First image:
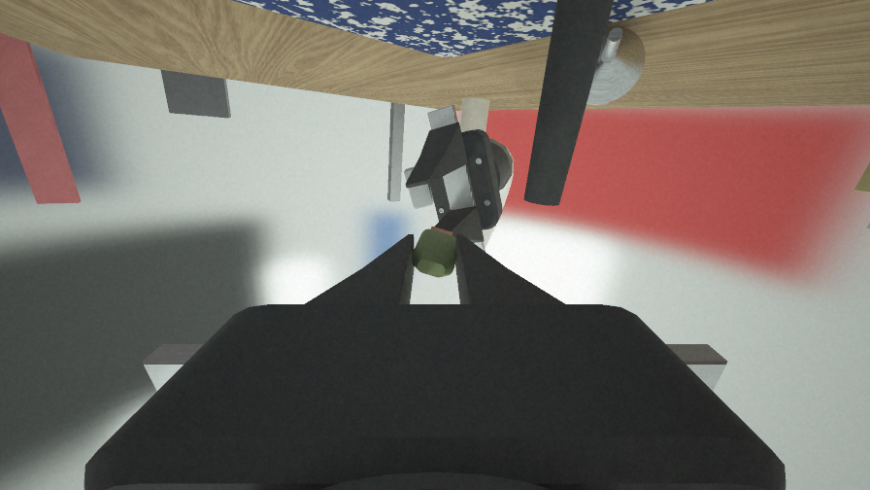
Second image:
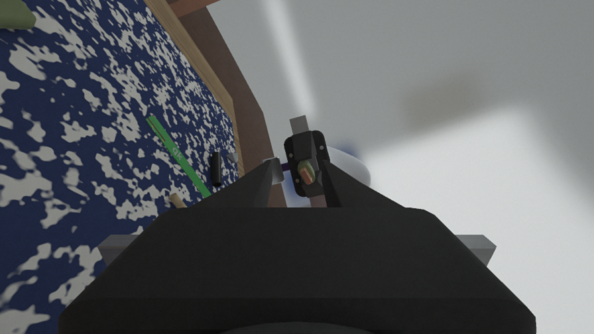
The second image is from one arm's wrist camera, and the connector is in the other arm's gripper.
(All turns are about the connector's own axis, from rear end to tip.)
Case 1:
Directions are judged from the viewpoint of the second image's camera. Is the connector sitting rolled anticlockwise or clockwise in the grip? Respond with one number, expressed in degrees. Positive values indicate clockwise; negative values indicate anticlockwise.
-16
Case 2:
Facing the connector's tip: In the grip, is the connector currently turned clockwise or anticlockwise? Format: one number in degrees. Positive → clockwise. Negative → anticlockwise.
-16
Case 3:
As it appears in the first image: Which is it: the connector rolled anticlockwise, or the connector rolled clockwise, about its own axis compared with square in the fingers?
Clockwise
